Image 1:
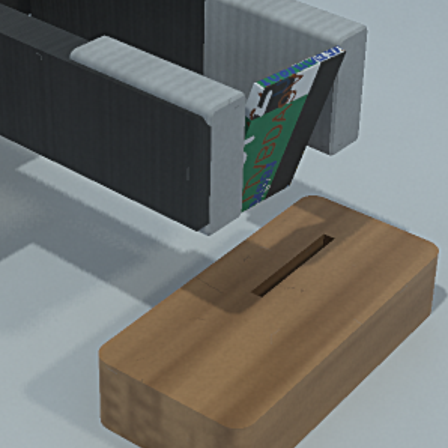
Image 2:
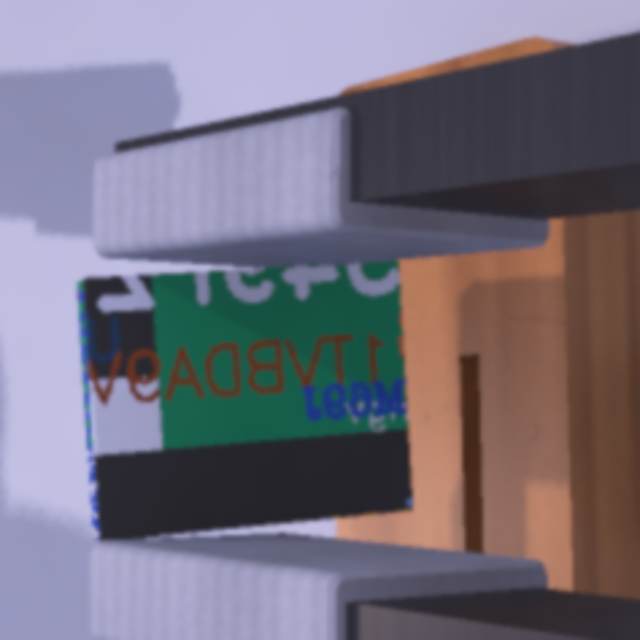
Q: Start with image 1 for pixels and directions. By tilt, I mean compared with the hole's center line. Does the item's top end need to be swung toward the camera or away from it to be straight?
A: The top end needs to be swung away from the camera.
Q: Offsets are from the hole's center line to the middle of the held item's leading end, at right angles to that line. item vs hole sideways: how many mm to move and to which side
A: 9.5 mm, right
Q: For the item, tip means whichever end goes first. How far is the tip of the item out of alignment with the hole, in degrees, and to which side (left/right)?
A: 16 degrees, left
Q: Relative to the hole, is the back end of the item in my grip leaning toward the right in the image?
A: Yes
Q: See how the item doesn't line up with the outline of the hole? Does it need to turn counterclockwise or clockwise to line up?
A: counterclockwise
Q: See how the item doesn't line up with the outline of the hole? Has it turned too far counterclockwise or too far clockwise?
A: clockwise
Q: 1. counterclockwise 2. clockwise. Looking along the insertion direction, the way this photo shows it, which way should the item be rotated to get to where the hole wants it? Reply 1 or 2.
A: 1
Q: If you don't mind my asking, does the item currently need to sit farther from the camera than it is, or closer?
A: farther
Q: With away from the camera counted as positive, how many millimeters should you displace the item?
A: 4.0 mm
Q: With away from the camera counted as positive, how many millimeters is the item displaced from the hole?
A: -4.0 mm
